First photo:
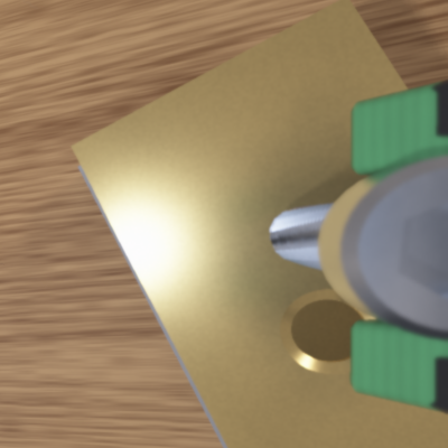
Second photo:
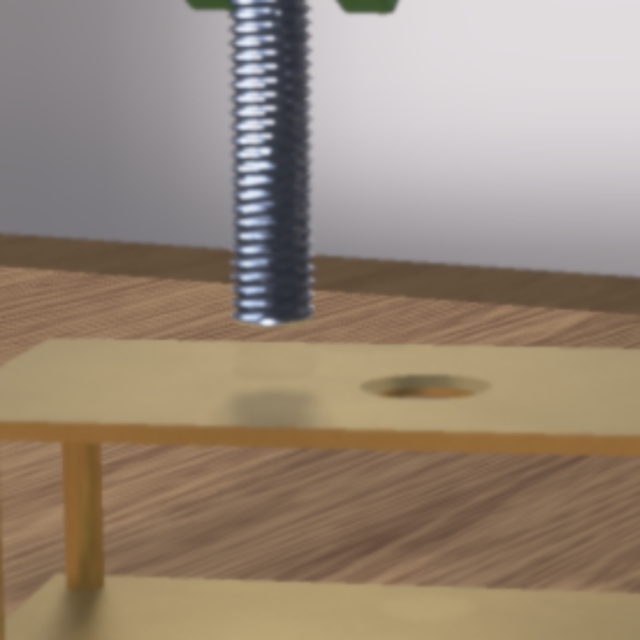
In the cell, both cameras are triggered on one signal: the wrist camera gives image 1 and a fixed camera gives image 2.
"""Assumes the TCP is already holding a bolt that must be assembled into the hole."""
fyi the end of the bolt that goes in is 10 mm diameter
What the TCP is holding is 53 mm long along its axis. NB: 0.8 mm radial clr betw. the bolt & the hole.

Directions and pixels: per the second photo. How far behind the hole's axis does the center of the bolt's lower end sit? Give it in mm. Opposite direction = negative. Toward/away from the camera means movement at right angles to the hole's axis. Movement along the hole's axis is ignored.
5.4
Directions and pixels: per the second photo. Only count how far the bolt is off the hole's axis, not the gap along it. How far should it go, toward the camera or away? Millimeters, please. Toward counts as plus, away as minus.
+5.4 mm
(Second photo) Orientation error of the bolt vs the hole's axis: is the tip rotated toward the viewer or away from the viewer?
Away
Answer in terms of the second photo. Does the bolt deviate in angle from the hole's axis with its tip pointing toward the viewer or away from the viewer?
Away
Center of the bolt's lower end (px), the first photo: (302, 234)
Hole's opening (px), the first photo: (330, 331)
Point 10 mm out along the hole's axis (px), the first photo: (352, 340)
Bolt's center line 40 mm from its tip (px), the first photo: (397, 243)
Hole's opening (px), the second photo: (426, 386)
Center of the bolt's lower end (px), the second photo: (272, 319)
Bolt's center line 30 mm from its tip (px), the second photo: (270, 64)
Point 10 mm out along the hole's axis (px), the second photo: (425, 301)
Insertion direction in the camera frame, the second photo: [0.01, 0.99, 0.15]
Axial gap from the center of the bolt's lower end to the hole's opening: 7.3 mm
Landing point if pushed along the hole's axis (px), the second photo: (273, 380)
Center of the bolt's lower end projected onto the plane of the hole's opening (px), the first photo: (291, 235)
